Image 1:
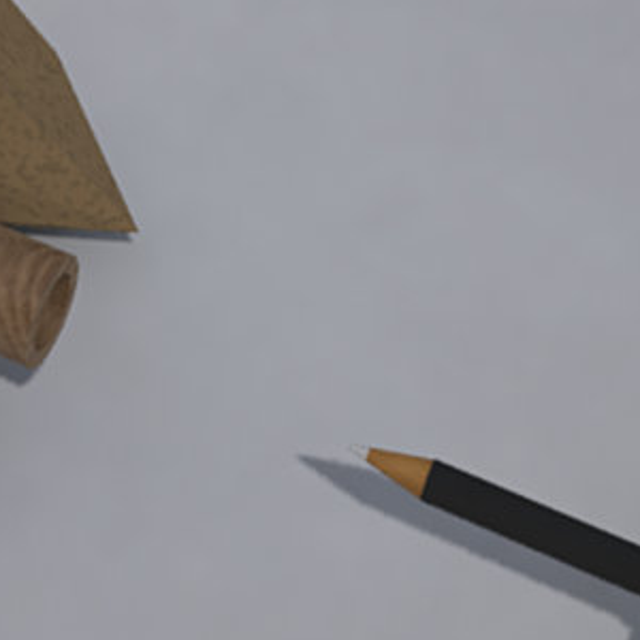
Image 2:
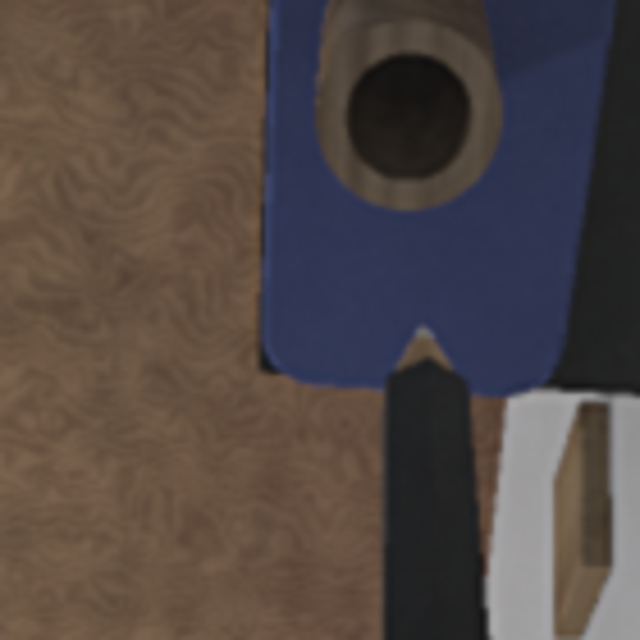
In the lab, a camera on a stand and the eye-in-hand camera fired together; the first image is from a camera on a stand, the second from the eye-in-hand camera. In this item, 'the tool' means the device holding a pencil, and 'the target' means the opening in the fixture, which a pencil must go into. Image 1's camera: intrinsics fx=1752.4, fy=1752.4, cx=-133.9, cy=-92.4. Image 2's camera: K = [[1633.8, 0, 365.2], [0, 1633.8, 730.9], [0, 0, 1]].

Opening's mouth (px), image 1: [52, 312]
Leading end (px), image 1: [348, 445]
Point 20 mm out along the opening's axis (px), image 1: [148, 353]
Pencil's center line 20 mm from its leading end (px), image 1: [460, 494]
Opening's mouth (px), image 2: [409, 118]
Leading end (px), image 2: [422, 331]
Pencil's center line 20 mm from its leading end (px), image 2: [426, 431]
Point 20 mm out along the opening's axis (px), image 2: [411, 176]
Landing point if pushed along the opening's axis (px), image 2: [412, 126]
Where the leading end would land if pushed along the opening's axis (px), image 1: [50, 317]
